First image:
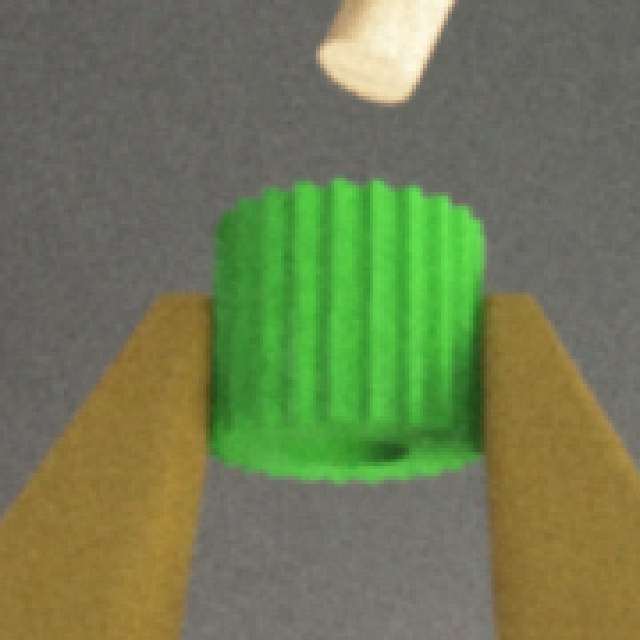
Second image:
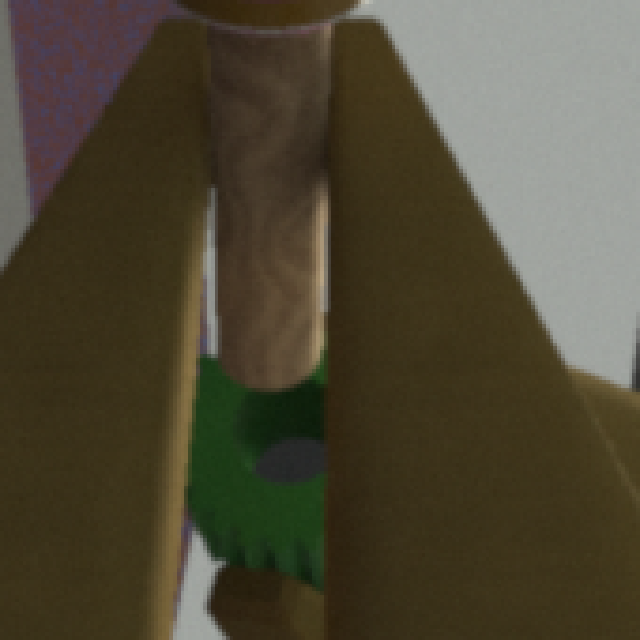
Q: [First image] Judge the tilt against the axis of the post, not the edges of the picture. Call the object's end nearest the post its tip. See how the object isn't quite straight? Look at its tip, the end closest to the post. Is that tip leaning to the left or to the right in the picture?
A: Left
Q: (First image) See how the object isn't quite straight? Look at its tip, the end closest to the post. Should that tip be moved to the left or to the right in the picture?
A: Right
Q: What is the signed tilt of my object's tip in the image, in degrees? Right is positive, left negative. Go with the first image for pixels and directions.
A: -22°
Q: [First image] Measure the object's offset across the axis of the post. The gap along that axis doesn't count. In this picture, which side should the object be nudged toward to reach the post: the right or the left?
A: It should be nudged toward the left.
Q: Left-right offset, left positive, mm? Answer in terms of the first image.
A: -5 mm
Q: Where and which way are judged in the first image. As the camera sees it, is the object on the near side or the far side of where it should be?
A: the near side
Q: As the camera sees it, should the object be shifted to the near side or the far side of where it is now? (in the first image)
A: the far side
